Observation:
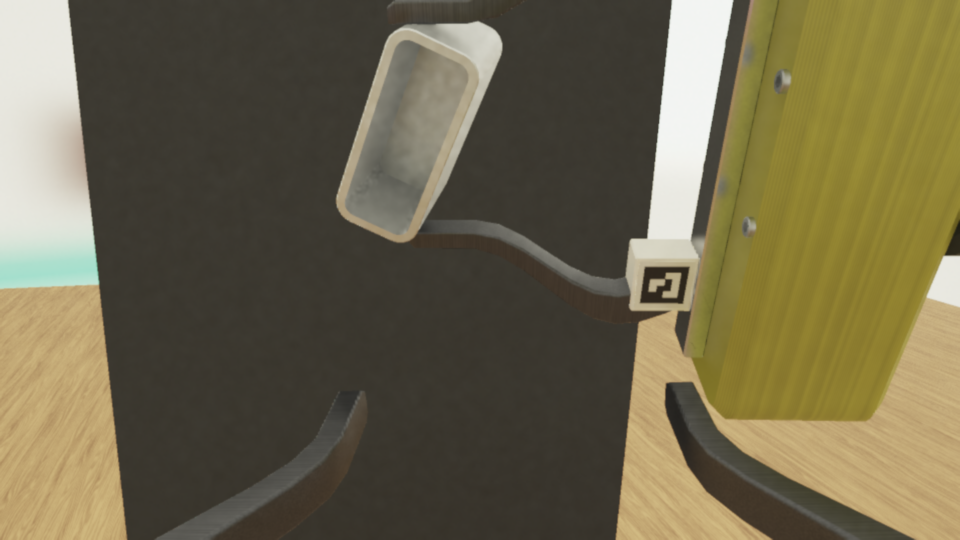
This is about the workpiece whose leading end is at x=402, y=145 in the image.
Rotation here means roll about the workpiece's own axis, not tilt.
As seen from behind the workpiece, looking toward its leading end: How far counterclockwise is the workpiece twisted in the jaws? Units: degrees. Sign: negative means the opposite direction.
24
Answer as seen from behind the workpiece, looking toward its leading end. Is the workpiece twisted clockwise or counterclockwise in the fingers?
counterclockwise
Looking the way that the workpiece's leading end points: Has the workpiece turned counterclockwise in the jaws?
yes
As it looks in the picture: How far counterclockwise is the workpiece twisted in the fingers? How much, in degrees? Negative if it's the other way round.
-24
